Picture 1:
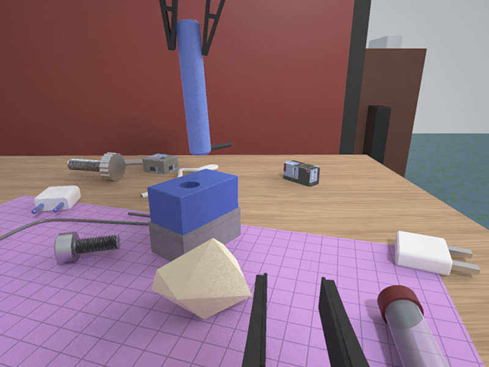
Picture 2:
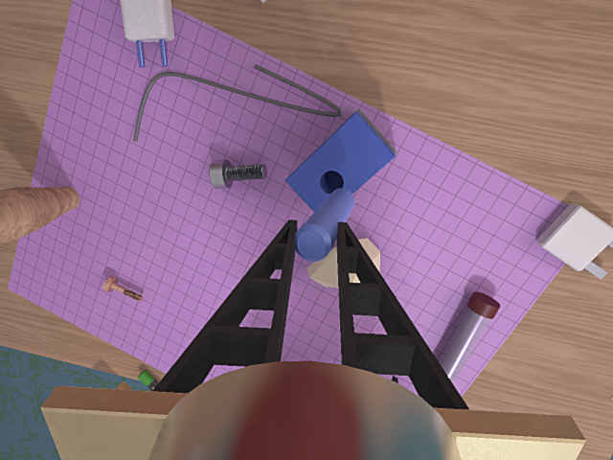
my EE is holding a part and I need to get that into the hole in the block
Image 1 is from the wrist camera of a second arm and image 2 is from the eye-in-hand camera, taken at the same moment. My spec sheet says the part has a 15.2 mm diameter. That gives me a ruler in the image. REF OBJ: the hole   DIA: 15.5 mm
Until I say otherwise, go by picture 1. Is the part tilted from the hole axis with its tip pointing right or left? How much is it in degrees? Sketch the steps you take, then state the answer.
Tip at (200, 153)
50 mm back along its center line: (193, 80)
If it were straight, that would be at (197, 80)
The difference has a component of 3.8 px left
At about 1.52 px/mm, that's 3.8 / 1.52 = 2.5 mm
Its tail end leans asin(2.5 / 50) = 3° that way, so its tip points right
Answer: 3 deg right

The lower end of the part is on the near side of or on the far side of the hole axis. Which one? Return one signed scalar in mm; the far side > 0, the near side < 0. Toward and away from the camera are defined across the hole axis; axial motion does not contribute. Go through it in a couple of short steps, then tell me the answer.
Tip at (200, 153), hole at (189, 184)
Gap along the axis ≈ 25.1 mm
Pushed straight in, it lands at (202, 186)
Its miss has a component of 2.7 px to the near side
Scale that way ≈ 0.44 px/mm
Offset = 2.7 / 0.44 = 6.1 mm
Answer: -6.1

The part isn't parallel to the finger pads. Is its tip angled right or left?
Right
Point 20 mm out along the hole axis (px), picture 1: (188, 159)
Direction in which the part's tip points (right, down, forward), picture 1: [0.05, 0.94, 0.33]
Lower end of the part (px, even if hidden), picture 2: (342, 200)
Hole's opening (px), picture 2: (331, 182)
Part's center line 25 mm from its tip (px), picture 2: (335, 209)
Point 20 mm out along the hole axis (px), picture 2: (327, 188)
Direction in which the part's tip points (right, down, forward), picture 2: [0.22, -0.27, 0.94]
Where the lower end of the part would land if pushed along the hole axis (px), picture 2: (345, 192)
